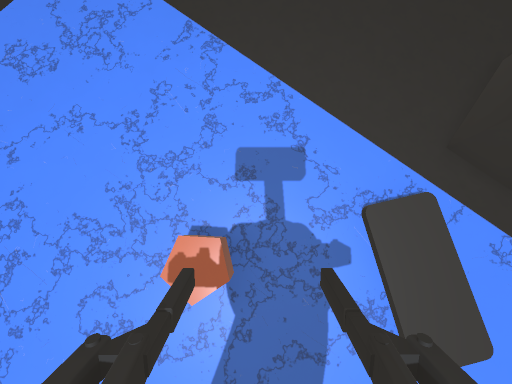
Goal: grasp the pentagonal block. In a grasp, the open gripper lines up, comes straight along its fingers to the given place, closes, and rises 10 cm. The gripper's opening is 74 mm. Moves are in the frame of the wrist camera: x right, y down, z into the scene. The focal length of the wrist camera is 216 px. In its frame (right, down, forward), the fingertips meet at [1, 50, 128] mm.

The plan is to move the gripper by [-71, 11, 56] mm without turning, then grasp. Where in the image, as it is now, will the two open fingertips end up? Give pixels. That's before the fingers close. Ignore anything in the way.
[129, 263] and [216, 263]

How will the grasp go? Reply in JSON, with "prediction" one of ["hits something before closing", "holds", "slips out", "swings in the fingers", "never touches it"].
{"prediction": "hits something before closing"}
